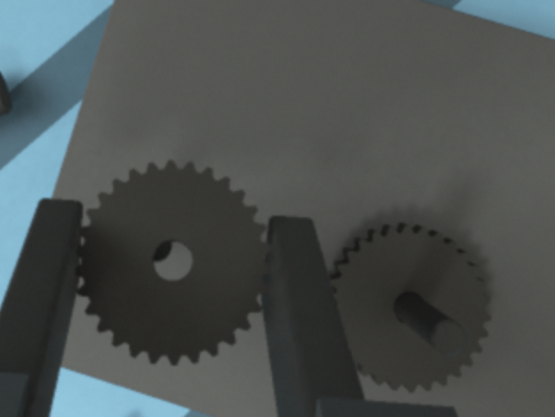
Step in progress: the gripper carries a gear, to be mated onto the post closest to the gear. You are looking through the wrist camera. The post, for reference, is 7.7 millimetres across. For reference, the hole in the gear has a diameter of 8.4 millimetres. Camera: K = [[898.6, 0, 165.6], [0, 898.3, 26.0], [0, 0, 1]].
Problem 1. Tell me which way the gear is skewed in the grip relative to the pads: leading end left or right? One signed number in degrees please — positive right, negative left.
3
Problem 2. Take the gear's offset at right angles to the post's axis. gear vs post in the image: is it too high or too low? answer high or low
low
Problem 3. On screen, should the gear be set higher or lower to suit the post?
higher
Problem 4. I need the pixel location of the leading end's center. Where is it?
(173, 261)
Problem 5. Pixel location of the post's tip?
(155, 245)
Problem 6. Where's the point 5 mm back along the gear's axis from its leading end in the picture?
(172, 260)
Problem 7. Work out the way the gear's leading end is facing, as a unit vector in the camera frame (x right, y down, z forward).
[0.03, 0.30, 0.95]
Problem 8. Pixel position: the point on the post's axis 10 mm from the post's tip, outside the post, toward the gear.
(153, 250)
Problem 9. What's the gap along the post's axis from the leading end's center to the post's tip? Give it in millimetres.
Can't tell exactly from nearly end-on: roughly 0 to 18 mm. A side view would help.
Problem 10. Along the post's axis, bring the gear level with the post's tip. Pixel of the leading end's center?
(173, 258)
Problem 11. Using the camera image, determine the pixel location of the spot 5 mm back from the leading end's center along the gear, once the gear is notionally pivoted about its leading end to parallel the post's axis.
(172, 264)
